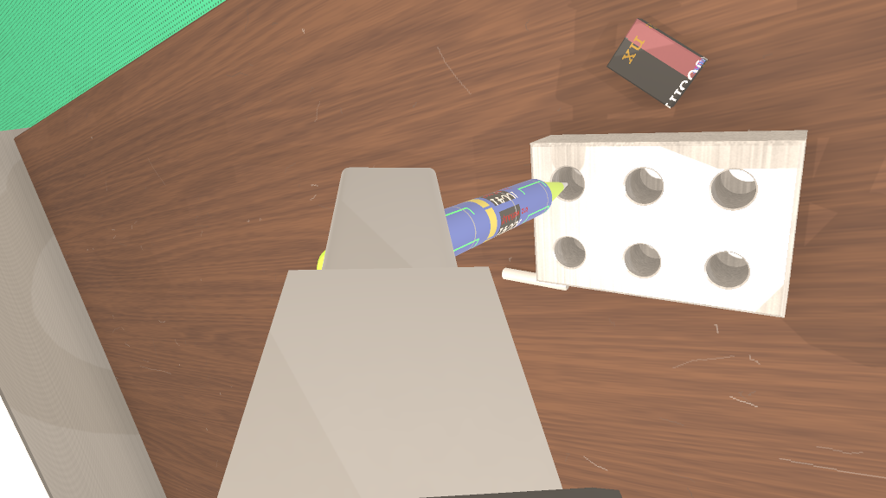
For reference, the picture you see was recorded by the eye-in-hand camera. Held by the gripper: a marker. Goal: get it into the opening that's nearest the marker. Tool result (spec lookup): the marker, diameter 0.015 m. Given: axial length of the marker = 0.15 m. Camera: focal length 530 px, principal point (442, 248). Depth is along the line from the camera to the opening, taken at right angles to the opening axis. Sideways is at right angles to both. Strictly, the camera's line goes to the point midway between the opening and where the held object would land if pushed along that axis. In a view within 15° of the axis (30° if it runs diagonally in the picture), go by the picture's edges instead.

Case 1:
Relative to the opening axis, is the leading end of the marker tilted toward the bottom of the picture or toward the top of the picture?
down

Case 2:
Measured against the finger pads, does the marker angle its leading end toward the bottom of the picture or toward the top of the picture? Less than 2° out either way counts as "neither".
down

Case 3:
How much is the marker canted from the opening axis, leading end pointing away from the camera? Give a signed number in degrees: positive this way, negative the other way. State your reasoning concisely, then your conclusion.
If it were straight, the marker would be seen about 25° from end-on
It's seen about 23° from end-on
Its back end leans 25 - 23 = 2° nearer to the camera, so its leading end points further from the camera
So: 2

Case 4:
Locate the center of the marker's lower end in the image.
(566, 184)

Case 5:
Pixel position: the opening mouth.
(567, 183)

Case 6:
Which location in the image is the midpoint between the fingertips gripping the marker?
(390, 246)

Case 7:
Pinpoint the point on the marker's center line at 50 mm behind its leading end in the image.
(519, 203)

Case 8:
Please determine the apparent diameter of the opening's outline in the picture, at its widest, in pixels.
34 px

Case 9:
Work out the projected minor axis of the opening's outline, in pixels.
31 px

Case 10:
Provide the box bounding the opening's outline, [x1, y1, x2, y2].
[551, 167, 583, 200]

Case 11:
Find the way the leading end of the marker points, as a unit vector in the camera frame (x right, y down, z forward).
[0.55, -0.25, 0.80]

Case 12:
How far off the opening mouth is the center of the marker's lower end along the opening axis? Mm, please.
0.2 mm

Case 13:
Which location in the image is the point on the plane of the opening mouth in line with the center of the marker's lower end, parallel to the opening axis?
(566, 184)

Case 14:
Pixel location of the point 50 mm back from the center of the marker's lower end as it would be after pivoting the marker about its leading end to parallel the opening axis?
(517, 213)
